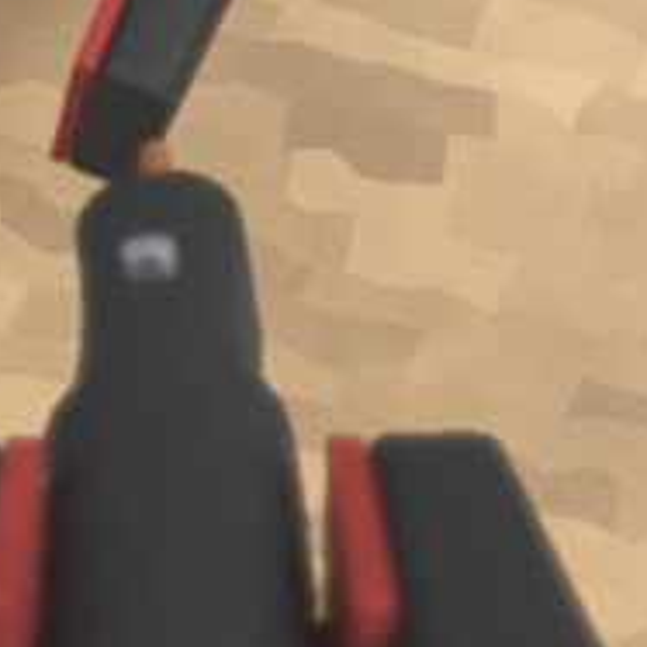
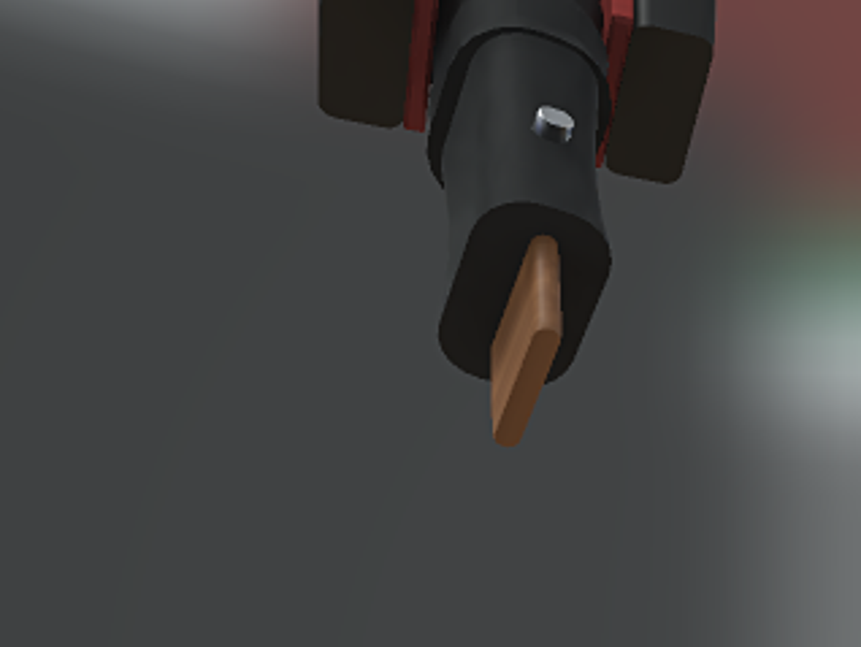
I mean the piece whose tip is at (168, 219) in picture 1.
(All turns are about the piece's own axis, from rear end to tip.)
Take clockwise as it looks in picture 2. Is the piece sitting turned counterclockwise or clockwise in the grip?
clockwise
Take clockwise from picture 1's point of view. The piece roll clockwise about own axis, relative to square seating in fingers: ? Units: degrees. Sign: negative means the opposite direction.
-9
